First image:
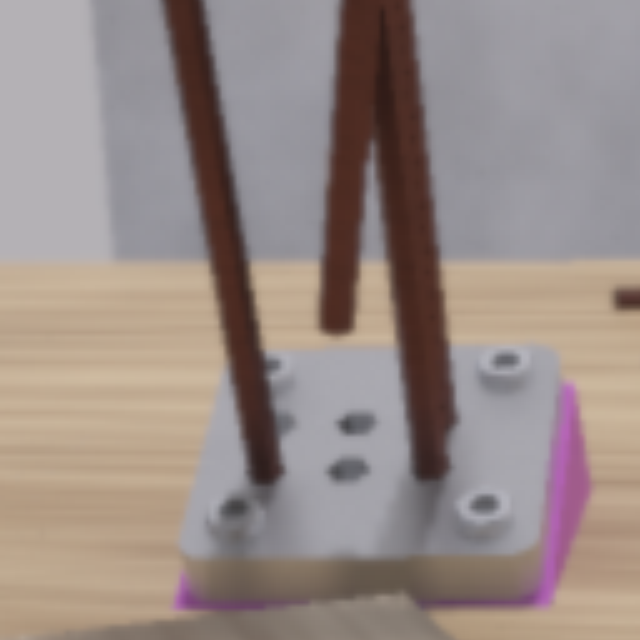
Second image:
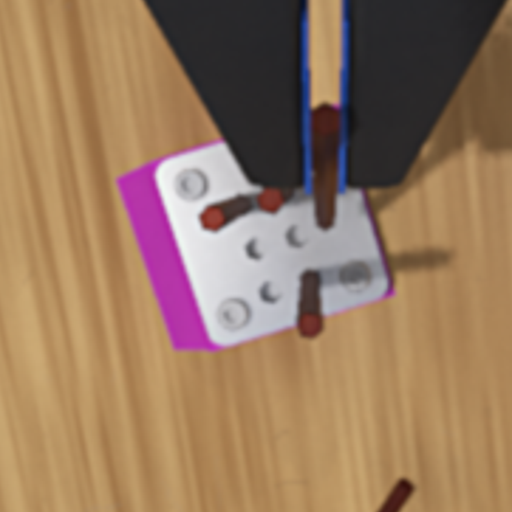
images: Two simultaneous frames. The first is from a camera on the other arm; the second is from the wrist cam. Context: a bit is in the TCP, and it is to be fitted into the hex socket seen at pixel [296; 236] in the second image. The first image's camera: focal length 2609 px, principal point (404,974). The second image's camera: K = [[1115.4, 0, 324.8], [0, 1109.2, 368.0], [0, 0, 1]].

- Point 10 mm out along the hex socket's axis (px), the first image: (336,388)
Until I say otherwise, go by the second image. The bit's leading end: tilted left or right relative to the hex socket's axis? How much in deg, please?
Right, 1°
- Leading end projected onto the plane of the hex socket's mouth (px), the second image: (323,215)
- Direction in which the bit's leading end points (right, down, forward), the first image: [-0.08, 0.62, 0.78]
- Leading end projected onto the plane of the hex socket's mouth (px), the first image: (361,506)
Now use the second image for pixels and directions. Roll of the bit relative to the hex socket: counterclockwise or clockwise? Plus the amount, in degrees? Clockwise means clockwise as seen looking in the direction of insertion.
Can't tell exactly from this view: probably between 33° clockwise and 1° clockwise. A closer look or another angle would help.
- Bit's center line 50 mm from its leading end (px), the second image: (325,156)
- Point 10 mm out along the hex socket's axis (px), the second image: (295,239)
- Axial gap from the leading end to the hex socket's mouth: 21.1 mm
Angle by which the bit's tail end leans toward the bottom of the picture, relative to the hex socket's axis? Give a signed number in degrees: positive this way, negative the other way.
-11
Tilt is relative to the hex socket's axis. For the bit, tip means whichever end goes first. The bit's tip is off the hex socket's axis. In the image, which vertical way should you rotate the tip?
Up
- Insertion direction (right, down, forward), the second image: [-0.01, -0.17, 0.98]
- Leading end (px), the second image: (325,220)
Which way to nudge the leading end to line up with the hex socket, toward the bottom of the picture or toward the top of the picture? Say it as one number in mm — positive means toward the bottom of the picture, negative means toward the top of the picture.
3.8
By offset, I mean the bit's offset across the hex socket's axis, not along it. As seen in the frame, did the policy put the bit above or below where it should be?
Above
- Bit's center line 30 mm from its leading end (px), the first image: (357,39)
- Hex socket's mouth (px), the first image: (348,470)
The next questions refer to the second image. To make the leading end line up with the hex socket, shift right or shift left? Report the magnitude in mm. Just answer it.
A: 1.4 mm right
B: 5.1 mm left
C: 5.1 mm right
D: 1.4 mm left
B
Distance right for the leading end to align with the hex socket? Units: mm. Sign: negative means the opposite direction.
-5.1
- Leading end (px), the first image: (335,327)
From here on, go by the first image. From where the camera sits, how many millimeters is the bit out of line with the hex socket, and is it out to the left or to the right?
0.8 mm, to the right
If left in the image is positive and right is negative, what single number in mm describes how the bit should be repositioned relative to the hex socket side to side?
+0.8 mm
